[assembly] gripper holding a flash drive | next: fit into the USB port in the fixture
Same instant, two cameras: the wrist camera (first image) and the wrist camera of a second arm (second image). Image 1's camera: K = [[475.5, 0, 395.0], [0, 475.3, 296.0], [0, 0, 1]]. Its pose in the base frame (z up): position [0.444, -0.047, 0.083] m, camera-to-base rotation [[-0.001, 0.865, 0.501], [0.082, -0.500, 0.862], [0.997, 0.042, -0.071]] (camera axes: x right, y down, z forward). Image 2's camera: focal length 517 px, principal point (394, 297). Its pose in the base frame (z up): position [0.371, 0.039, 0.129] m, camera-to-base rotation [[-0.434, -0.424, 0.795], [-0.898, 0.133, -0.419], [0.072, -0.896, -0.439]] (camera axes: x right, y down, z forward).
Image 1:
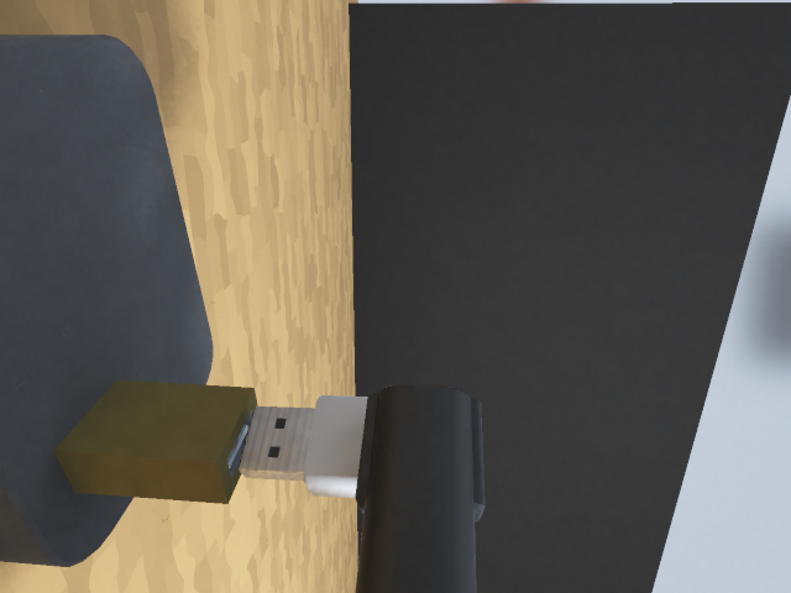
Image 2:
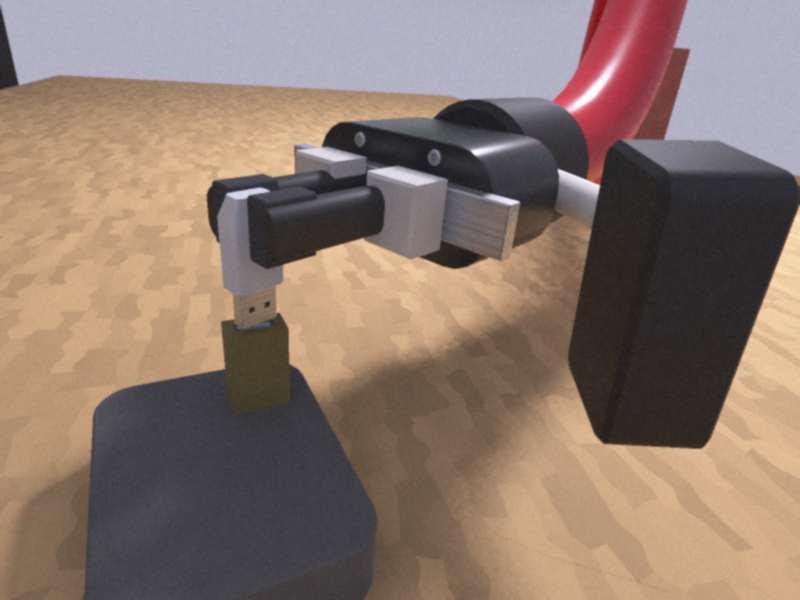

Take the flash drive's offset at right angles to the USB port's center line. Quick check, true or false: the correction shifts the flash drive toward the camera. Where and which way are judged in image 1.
False
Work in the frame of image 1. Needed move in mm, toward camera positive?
-0.9 mm
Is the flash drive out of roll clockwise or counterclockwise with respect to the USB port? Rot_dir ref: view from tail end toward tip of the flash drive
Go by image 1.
Counterclockwise
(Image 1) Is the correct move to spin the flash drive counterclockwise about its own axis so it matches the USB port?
No
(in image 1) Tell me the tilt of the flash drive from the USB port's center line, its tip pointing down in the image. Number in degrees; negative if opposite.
1
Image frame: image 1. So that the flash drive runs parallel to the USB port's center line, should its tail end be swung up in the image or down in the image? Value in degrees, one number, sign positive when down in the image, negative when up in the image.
1
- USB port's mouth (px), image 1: (242, 442)
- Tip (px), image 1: (250, 441)
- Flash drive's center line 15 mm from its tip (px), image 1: (330, 444)
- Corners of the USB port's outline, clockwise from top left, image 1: (251, 409), (255, 427), (231, 478), (226, 460)
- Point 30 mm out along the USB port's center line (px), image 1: (404, 453)
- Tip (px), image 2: (256, 320)
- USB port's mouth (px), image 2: (254, 324)
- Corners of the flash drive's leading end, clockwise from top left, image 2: (234, 324), (268, 311), (277, 317), (242, 330)
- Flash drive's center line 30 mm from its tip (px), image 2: (251, 226)
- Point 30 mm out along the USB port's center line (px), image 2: (249, 230)
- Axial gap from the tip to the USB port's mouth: 0.17 cm
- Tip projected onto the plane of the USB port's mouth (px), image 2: (256, 325)
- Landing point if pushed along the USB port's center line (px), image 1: (240, 440)
